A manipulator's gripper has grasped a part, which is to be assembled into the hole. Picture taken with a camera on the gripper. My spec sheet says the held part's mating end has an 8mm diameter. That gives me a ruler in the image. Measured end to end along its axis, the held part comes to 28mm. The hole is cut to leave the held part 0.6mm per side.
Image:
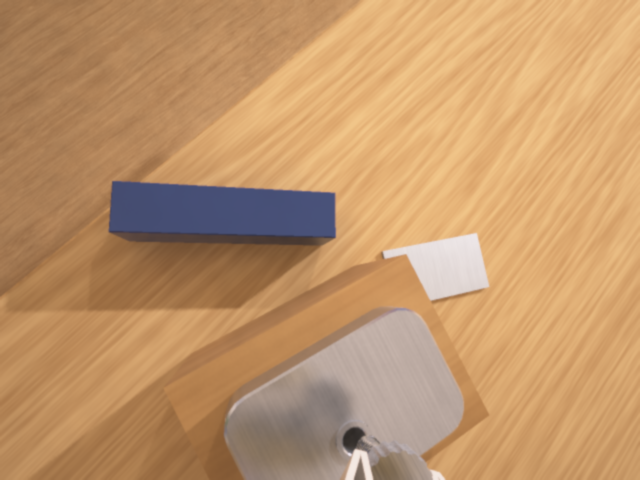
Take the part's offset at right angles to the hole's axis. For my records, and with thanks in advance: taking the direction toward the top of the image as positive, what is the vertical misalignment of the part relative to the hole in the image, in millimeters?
+4 mm

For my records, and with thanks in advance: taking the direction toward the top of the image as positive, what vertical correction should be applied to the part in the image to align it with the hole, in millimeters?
-4 mm

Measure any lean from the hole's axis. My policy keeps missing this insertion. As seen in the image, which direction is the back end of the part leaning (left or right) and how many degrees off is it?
Left, 2 degrees
